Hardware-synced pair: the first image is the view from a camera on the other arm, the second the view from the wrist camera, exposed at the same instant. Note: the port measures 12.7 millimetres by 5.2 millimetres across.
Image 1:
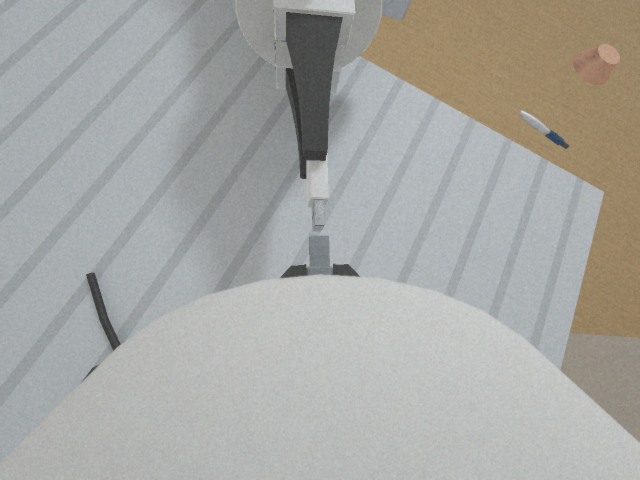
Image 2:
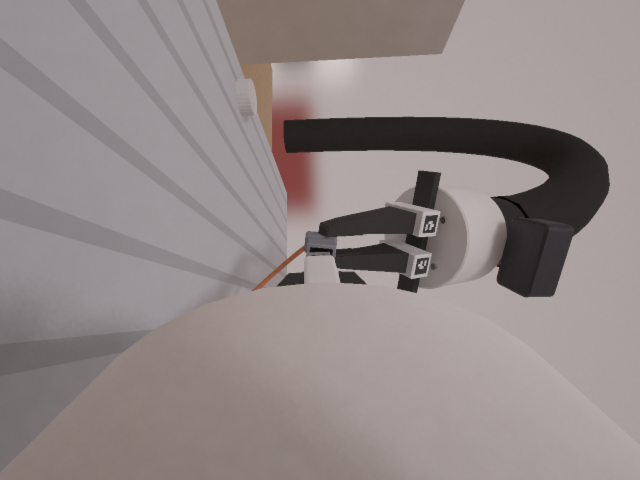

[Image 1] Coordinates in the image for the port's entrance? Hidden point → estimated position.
[319, 239]

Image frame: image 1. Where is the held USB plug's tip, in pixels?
[318, 228]

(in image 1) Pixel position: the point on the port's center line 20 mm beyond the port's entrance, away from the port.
[318, 197]

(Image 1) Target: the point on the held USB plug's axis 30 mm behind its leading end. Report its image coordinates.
[316, 167]

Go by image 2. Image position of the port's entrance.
[321, 252]

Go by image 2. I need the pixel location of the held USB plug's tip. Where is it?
[318, 256]

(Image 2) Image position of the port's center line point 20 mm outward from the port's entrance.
[321, 265]

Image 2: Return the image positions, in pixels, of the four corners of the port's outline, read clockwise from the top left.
[310, 247], [333, 249], [332, 258], [309, 256]

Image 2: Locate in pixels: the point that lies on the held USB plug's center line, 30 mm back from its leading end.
[321, 278]

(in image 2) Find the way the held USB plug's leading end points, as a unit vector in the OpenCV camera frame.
[-0.04, -0.27, 0.96]

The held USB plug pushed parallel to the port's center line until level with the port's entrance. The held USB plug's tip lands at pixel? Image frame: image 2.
[318, 252]

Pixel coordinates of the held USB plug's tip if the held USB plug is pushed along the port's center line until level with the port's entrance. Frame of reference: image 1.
[318, 240]

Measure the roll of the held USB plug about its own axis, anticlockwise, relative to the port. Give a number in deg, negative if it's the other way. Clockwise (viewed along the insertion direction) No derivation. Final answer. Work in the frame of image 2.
7

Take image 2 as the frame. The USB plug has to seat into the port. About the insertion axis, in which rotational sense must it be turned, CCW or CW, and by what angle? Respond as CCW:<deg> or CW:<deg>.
CW:7

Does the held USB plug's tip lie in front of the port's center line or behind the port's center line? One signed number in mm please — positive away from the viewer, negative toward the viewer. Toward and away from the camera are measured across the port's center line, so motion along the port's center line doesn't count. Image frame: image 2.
0.1

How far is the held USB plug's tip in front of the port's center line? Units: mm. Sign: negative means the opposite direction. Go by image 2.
-0.1

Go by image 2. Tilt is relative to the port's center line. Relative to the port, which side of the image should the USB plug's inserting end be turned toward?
Right

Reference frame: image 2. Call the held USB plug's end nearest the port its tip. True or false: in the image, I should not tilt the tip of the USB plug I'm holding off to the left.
True

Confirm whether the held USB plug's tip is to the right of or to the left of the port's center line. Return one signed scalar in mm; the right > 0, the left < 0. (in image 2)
-1.6

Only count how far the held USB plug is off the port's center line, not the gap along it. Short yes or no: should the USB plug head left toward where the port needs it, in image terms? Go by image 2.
No
